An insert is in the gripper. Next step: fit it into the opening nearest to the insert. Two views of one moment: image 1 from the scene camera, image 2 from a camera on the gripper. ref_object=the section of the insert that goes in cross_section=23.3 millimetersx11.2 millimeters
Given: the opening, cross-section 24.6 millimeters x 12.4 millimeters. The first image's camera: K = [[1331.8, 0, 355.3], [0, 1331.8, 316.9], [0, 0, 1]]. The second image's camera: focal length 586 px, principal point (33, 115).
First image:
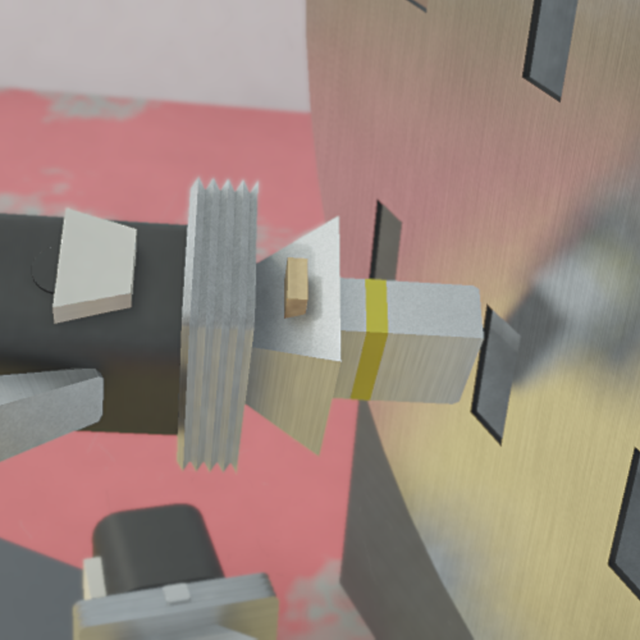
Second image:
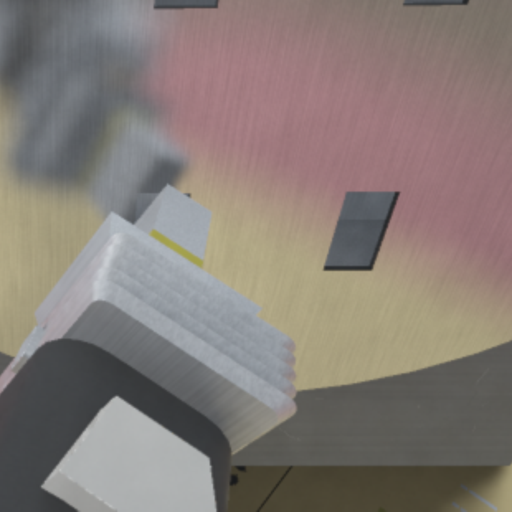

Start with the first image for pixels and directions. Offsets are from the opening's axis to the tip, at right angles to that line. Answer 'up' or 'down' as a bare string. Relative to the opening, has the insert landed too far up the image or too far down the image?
up
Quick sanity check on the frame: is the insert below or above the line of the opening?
Above
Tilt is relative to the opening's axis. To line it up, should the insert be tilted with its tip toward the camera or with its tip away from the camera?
Tilt it 16.2° with its tip away from the camera.
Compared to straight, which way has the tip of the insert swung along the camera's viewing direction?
Toward the camera
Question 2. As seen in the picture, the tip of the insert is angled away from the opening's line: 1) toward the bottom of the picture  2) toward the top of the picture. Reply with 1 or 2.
1
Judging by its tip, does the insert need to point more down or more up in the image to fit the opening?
up
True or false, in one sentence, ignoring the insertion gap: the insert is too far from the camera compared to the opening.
False, it is not too far from the camera.
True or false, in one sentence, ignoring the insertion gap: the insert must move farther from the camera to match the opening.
True, it must move farther from the camera.
